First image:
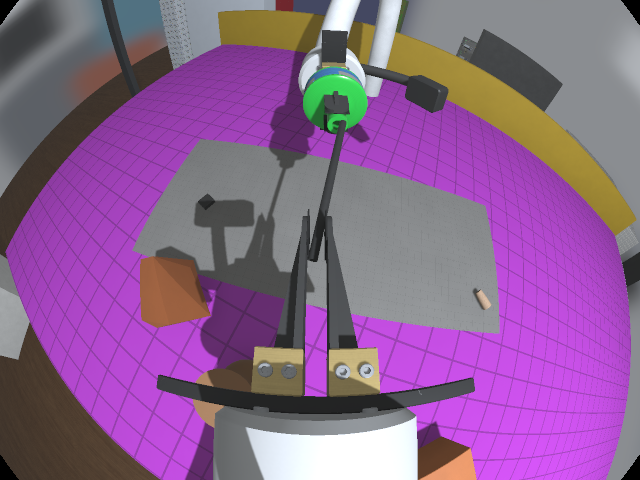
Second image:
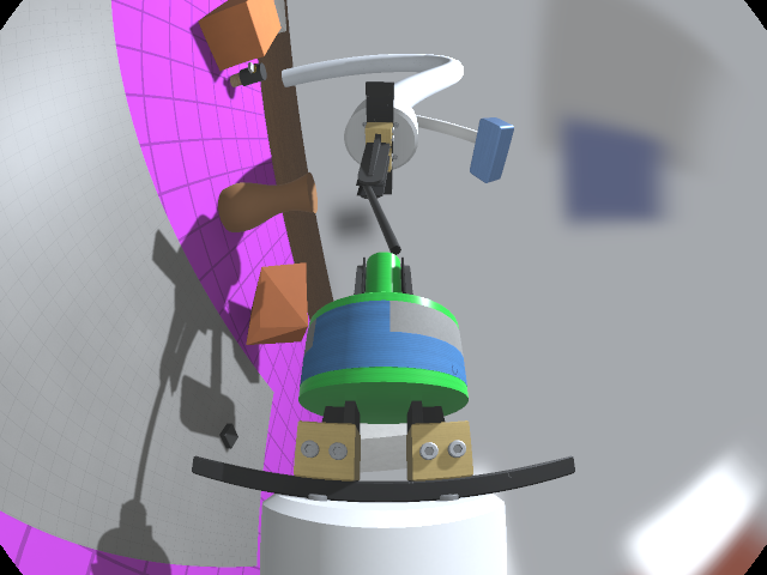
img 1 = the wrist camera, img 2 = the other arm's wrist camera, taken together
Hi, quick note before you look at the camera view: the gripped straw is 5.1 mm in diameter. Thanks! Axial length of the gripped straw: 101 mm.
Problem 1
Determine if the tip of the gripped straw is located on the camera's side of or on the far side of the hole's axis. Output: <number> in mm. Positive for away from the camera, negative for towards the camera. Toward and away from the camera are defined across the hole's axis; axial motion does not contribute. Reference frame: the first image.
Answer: -4.9
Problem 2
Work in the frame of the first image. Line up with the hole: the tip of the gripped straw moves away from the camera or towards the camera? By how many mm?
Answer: 4.9 mm away
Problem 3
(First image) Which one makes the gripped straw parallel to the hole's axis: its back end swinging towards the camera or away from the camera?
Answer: Towards
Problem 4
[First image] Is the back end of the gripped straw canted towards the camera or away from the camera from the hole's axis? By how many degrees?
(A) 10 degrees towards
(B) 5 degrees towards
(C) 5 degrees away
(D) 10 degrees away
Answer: D
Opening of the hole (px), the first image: (337, 125)
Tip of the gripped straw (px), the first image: (343, 122)
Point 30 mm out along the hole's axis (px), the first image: (340, 148)
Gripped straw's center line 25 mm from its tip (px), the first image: (337, 147)
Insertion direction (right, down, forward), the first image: [0.00, -0.84, 0.54]
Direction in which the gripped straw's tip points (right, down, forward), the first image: [0.20, -0.92, 0.35]
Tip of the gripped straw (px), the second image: (395, 250)
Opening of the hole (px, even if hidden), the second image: (383, 263)
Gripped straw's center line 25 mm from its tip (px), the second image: (384, 224)
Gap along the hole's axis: 5.3 mm
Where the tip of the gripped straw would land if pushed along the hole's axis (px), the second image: (396, 258)
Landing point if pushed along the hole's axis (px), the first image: (342, 119)
